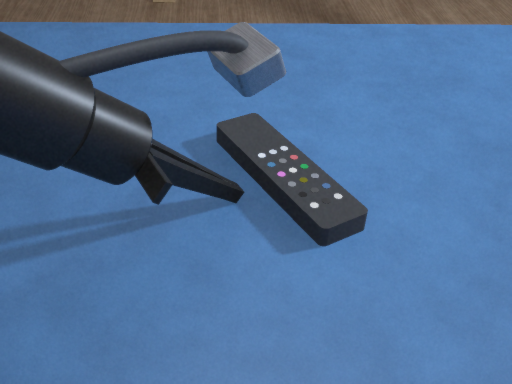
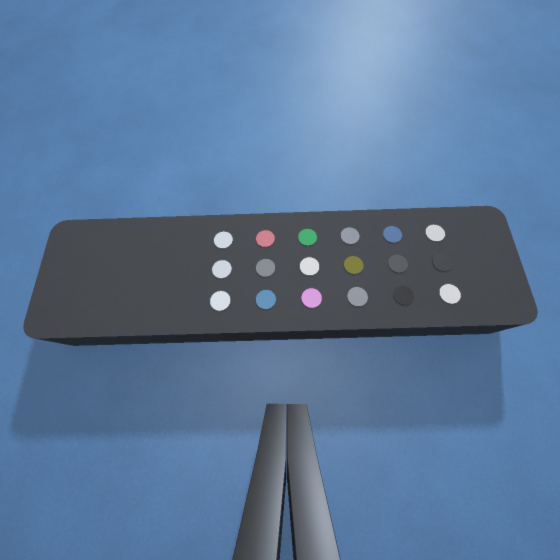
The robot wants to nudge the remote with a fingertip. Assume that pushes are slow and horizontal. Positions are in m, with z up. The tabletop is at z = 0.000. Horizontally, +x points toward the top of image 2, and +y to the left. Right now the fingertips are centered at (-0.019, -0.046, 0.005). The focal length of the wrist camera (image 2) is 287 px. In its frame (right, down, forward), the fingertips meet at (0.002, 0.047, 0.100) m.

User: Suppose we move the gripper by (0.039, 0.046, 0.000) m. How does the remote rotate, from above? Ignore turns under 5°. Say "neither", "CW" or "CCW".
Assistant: CW
